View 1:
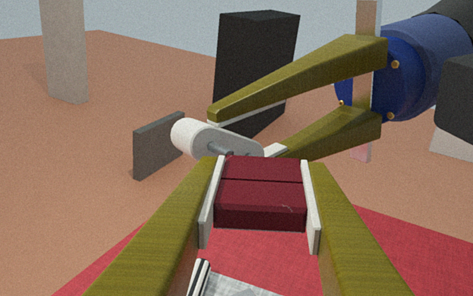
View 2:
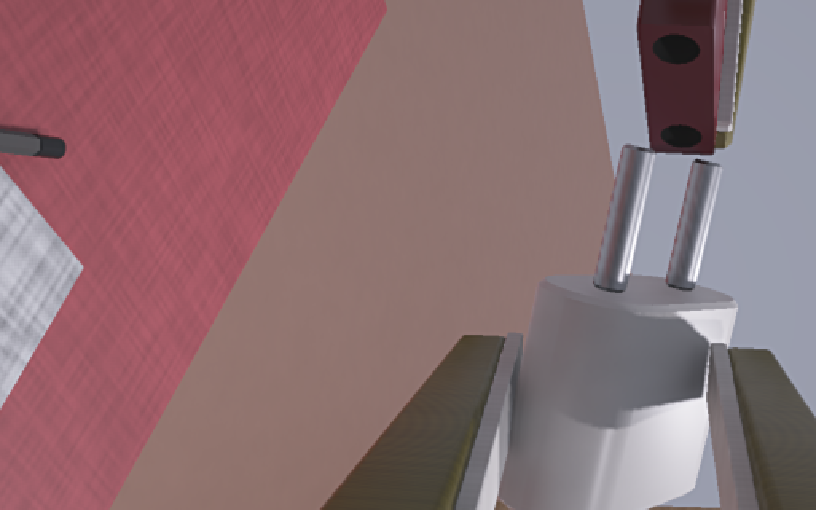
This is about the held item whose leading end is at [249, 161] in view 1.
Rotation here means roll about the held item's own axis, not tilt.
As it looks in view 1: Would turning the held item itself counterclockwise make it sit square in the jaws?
Yes
